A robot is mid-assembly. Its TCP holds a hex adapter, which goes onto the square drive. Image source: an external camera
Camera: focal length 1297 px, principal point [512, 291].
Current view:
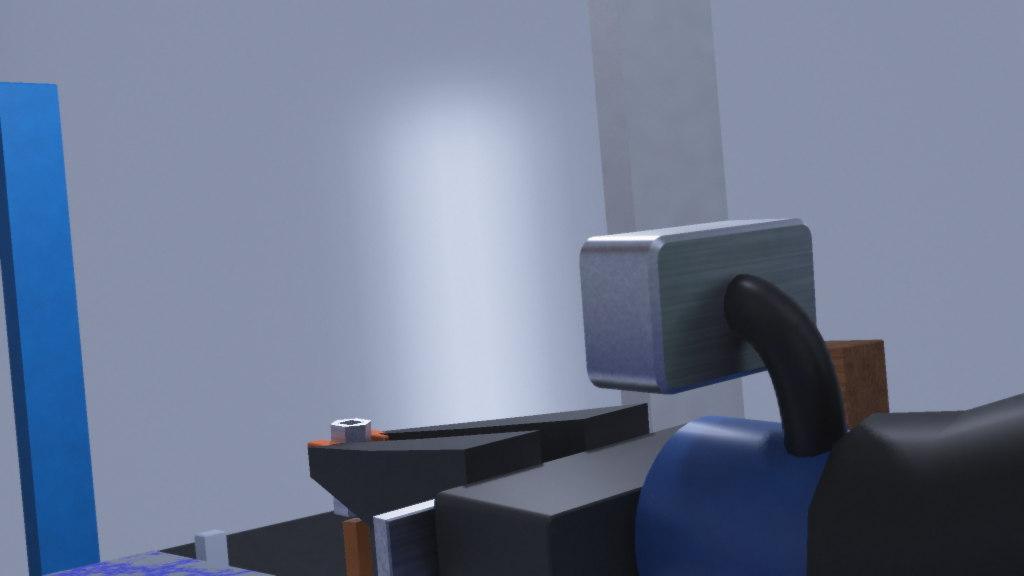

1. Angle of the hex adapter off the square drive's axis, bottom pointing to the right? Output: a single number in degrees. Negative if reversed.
-2.7
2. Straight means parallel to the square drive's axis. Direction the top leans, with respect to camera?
Toward the camera.
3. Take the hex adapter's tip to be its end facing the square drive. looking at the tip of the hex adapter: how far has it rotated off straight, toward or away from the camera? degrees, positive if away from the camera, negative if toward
+5.0°
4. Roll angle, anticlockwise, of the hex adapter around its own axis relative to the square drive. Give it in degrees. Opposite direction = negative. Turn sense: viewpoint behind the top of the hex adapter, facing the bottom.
-3.3
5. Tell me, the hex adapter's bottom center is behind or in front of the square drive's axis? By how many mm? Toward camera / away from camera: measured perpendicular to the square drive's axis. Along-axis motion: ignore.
0.0 mm
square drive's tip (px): [355, 520]
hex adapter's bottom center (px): [354, 511]
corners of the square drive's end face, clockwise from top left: [341, 521], [354, 517], [368, 518], [355, 522]
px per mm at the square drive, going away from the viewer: 0.5
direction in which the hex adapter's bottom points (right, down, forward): [0.03, 1.00, 0.09]
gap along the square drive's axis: 2.9 mm
